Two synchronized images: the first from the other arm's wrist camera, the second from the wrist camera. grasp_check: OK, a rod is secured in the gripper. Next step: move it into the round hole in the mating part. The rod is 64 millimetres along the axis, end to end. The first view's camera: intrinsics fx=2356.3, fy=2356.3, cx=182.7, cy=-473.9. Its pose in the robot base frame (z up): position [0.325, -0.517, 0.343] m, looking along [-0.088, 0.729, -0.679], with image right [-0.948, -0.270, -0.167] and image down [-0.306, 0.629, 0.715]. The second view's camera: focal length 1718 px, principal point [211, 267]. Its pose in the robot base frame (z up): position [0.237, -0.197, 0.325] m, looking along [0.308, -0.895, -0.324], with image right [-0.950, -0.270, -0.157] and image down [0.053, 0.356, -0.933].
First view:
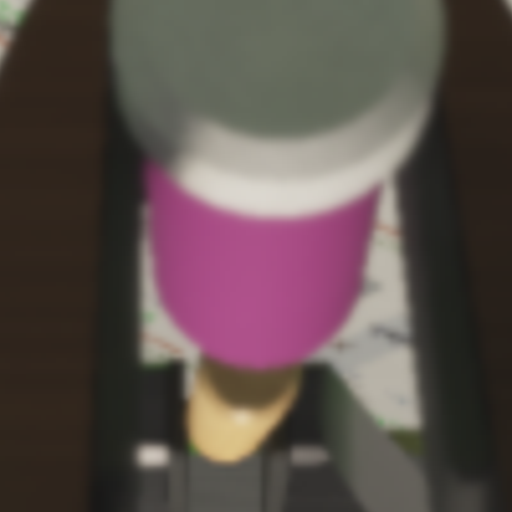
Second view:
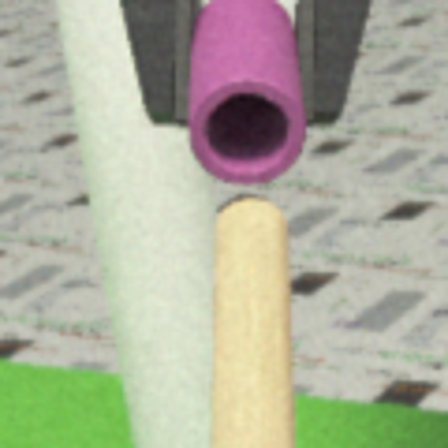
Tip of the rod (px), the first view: [249, 367]
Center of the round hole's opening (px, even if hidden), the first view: [257, 259]
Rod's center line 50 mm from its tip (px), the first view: [229, 410]
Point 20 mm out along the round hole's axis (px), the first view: [250, 349]
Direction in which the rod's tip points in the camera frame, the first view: [0.01, -0.40, -0.91]
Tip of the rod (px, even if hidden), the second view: [251, 225]
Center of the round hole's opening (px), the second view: [247, 133]
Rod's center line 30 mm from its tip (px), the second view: [253, 430]
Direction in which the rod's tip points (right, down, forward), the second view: [0.01, -0.63, 0.78]
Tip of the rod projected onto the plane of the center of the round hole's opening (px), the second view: [247, 132]
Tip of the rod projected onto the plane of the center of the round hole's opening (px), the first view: [258, 260]
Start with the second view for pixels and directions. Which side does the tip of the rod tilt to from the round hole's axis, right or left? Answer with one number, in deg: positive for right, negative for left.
1
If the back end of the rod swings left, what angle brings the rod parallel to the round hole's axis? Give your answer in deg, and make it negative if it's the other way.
-1
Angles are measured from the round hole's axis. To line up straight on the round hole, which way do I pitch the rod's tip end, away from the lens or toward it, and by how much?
Away from the lens, 11°
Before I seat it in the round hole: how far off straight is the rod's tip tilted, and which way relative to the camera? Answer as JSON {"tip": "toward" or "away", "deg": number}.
{"tip": "toward", "deg": 11}
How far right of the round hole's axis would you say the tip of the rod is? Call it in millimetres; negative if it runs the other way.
0.0
